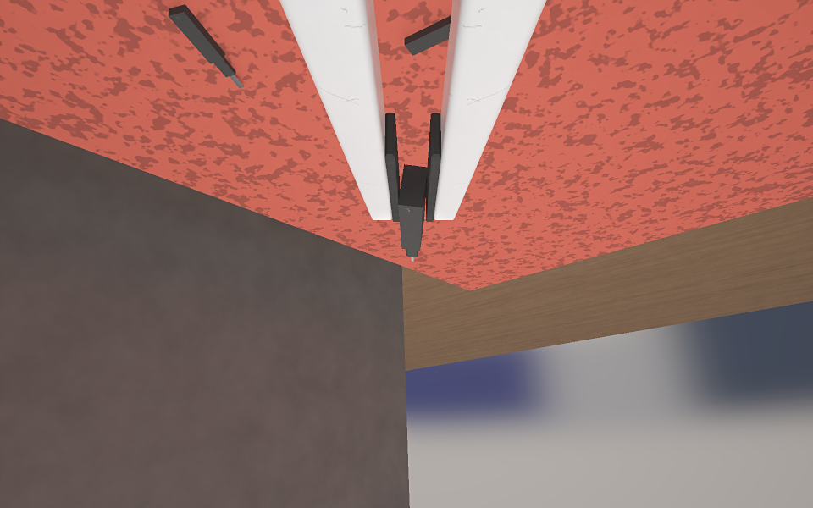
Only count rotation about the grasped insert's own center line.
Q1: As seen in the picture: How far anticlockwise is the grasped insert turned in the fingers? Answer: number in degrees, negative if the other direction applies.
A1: -7
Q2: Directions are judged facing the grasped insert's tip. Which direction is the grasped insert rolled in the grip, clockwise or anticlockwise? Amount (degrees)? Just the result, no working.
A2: 7° anticlockwise
